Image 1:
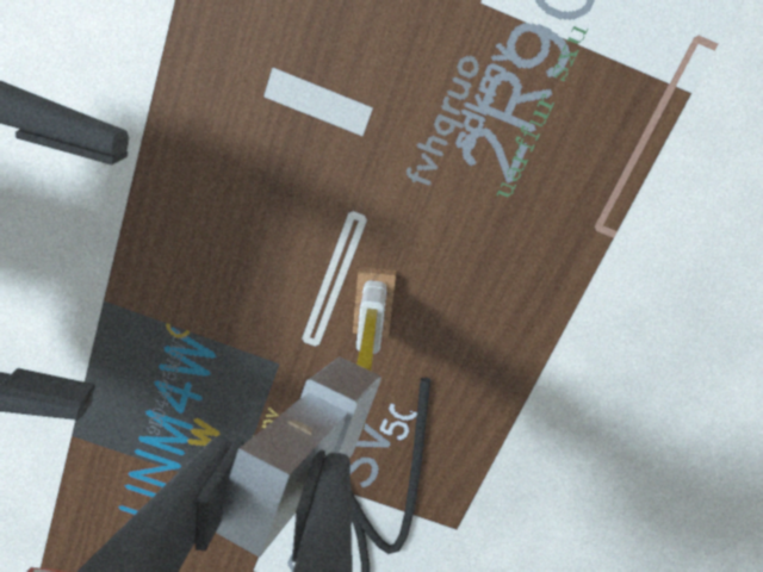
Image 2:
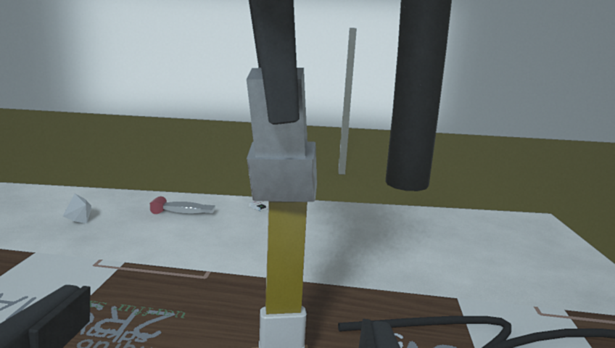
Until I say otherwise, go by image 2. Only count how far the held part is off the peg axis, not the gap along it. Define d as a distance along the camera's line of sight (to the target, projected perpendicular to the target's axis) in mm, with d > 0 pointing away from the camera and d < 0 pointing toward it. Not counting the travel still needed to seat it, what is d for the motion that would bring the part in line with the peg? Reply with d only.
4.3
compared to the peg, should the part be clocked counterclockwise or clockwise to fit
counterclockwise
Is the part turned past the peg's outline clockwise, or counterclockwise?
clockwise
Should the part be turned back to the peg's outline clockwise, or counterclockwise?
counterclockwise
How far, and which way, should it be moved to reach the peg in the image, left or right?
1.3 mm right
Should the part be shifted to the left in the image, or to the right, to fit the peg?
It should be shifted to the right.
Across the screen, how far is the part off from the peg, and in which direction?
1.3 mm to the left
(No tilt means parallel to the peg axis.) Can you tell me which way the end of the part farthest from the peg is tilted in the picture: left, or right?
Left
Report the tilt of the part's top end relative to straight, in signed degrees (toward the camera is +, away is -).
+16°
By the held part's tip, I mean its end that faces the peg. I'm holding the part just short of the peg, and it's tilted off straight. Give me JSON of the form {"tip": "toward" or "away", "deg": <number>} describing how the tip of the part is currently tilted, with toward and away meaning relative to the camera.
{"tip": "away", "deg": 16}
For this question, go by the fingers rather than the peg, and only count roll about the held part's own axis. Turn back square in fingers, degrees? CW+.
-14°
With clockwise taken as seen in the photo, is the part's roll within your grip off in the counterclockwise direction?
No
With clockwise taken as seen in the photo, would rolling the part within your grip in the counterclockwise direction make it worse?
No
